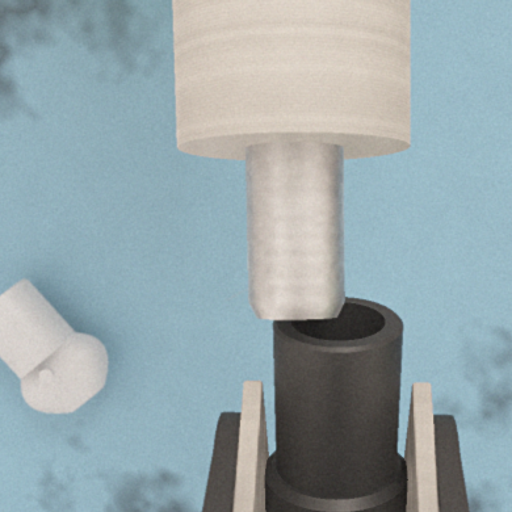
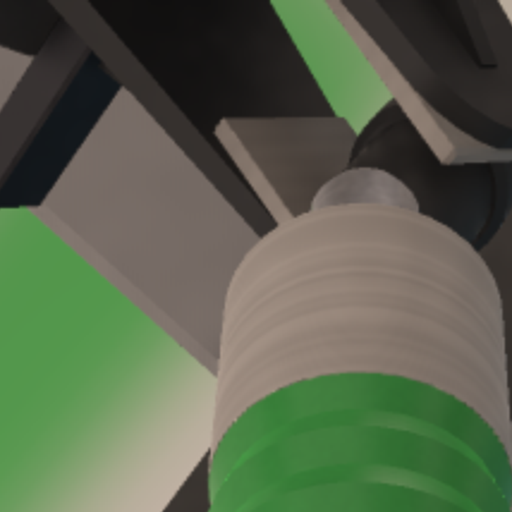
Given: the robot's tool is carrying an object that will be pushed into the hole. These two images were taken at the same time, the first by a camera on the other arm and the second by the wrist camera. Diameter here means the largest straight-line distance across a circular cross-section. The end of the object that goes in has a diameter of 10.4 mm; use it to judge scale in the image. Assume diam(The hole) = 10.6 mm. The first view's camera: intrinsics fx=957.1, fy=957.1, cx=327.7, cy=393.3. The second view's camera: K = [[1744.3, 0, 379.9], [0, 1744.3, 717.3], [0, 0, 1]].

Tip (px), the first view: (297, 317)
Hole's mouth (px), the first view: (338, 320)
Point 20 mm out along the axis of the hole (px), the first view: (340, 140)
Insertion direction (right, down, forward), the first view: [-0.01, 0.88, 0.48]
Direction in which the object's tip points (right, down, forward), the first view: [0.01, 0.99, 0.13]
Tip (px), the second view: (365, 208)
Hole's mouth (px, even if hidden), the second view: (369, 256)
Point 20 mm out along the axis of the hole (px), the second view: (299, 343)
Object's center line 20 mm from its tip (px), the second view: (363, 339)
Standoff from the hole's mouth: 1.8 mm
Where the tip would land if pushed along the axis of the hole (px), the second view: (370, 201)
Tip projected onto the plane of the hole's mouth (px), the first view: (297, 332)
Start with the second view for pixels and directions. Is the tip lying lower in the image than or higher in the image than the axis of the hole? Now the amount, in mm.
5.5 mm higher
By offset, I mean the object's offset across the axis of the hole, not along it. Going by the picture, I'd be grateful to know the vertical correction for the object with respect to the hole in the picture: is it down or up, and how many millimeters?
Down, 5.5 mm
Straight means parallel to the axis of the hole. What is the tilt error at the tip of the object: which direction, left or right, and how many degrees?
Left, 17.1°
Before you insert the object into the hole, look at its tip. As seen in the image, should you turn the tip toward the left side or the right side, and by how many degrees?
The right side, 17.1 degrees
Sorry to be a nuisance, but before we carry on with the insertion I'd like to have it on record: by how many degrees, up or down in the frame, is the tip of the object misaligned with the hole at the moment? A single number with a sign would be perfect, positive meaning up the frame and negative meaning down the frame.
+11.9°
